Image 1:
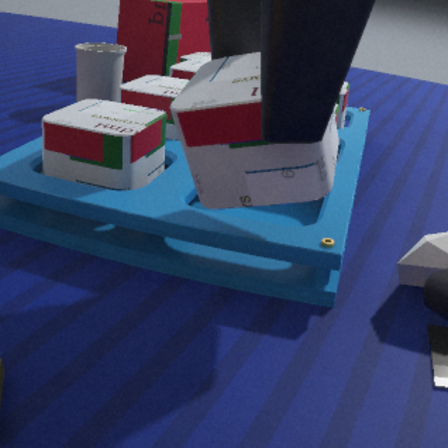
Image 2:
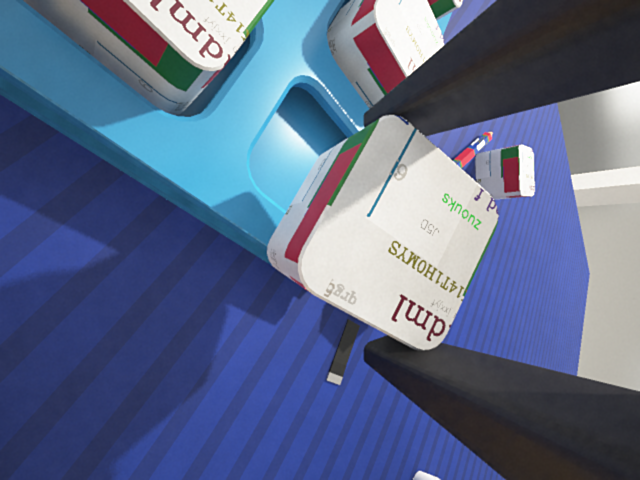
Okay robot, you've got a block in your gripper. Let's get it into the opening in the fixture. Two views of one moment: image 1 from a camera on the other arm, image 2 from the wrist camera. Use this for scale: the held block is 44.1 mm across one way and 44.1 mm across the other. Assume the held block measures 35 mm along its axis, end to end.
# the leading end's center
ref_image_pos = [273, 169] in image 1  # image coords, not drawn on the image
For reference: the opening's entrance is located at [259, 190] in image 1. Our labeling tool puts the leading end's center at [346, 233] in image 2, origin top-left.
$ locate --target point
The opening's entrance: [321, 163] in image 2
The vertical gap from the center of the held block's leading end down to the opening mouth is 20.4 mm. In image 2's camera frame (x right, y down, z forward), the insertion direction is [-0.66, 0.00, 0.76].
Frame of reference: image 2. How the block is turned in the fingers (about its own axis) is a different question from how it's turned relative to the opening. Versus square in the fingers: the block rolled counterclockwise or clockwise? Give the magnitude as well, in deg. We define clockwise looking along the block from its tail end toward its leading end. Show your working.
Across its leading end, its midline runs from [316, 289] to [375, 181]
Square in the fingers, that would run from [345, 295] to [348, 170]
So it's rolled about 30° clockwise
Final answer: clockwise, 30°
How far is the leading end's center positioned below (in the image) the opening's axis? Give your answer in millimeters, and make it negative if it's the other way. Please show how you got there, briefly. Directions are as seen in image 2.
Leading end at [346, 233], opening at [321, 163]
Gap along the axis ≈ 20.4 mm
Pushed straight in, it lands at [309, 234]
Its miss has a component of 68.5 px toward the bottom of the picture
Scale that way ≈ 2.5 px/mm
Offset = 68.5 / 2.5 = 27.4 mm
Final answer: +27.4
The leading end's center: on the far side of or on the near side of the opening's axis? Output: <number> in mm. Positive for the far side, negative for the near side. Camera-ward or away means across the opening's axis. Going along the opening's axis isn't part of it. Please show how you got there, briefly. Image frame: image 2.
Image 2: leading end at [346, 233], opening at [321, 163]
Image 1: leading end at [273, 169], opening at [259, 190]
Let g be the gap along the axis, d the offset away from image 2's camera, and s the offset downward in image 2
s ≈ 27.4 mm
In image 2 it looks 1.7 mm out along the axis: 0.69 g + 0.72 d - 0.12 s = 1.7
In image 1 it looks 3.9 mm across the axis (right is positive): 0.85 d + 0.53 s = 3.9
Solving: g = 20.3 mm, d = -12.5 mm
Final answer: -12.5
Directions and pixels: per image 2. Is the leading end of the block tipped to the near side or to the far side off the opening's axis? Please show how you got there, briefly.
If it were straight, the block would be seen about 46° from end-on
It's seen about 26° from end-on
Its tail end leans 46 - 26 = 20° to the near side, so its leading end points to the far side
Final answer: far side
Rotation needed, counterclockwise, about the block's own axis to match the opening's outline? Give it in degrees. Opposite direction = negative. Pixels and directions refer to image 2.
-2
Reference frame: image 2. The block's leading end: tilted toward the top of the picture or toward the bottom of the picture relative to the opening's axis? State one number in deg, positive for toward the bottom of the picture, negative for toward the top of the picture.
+1
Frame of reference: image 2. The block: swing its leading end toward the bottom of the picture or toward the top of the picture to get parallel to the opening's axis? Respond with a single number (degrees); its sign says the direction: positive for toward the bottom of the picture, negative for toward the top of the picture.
-1
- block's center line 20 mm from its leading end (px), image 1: [260, 117]
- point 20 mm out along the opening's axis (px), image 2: [358, 152]
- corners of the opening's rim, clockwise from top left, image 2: [304, 68], [376, 157], [337, 249], [240, 171]
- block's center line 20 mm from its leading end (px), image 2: [377, 236]
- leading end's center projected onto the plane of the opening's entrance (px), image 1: [267, 223]
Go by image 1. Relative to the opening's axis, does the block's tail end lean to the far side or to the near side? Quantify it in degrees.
near side, 10°
